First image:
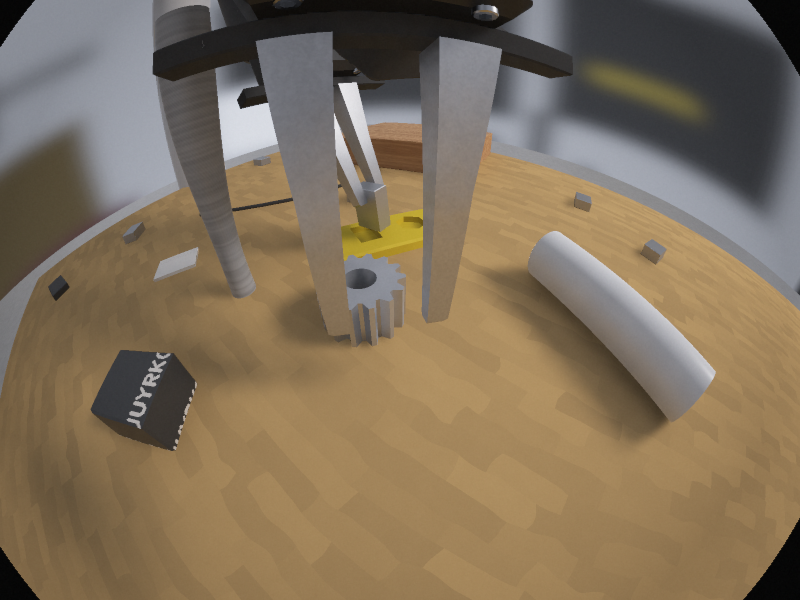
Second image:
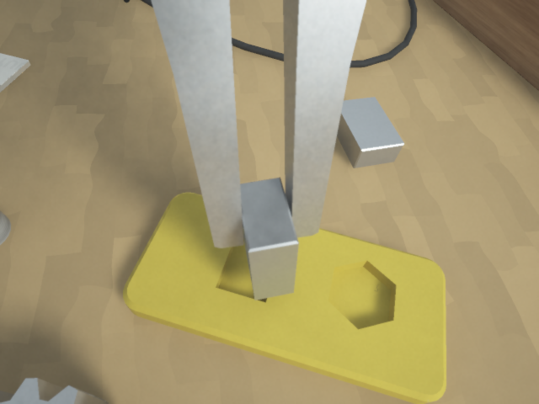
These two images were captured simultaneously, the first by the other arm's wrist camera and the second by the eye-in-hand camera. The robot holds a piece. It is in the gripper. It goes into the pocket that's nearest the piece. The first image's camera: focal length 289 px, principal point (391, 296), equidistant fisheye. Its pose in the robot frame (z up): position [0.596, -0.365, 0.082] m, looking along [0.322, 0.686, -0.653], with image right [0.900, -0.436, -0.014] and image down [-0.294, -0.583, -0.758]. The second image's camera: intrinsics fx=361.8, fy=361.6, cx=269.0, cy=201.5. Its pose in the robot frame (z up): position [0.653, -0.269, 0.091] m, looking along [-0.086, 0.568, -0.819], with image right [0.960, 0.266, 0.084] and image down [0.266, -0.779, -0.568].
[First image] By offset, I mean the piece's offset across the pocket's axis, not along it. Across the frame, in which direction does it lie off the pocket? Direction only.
right

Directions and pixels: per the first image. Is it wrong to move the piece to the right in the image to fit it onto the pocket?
Yes

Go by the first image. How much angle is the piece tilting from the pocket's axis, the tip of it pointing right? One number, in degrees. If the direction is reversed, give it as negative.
5

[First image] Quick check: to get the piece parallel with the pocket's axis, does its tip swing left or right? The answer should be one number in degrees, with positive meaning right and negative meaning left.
-5

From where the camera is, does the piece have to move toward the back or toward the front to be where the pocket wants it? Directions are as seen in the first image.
back

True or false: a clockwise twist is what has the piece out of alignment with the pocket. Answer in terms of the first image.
False

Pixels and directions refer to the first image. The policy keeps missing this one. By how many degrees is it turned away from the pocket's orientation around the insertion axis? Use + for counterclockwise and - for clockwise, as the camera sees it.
27°

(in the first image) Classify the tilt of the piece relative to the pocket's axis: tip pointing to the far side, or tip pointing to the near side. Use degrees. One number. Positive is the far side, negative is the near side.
3

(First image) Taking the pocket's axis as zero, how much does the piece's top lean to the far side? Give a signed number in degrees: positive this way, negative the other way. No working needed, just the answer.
-3

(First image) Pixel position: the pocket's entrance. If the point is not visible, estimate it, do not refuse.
(365, 232)

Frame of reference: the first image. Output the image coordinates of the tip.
(374, 225)

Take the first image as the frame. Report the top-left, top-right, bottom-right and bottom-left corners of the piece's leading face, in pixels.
(358, 226), (369, 219), (390, 225), (380, 232)

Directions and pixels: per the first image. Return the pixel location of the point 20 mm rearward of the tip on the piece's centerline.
(369, 192)

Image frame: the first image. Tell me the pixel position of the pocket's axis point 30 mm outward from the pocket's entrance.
(362, 181)

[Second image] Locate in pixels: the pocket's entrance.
(252, 260)

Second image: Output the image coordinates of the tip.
(267, 266)

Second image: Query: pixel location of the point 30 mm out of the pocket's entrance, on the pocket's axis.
(259, 191)

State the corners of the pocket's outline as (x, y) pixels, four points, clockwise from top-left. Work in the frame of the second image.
(240, 223), (285, 236), (265, 302), (215, 287)

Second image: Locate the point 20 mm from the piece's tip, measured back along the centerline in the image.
(265, 222)

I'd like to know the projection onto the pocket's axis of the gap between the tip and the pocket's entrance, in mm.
4.6 mm

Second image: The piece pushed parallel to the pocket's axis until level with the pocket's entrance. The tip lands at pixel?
(266, 274)

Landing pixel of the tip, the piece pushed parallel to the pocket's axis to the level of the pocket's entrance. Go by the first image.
(375, 232)

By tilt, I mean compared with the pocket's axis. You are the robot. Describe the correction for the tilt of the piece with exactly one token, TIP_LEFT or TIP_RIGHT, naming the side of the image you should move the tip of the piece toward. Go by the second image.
TIP_LEFT
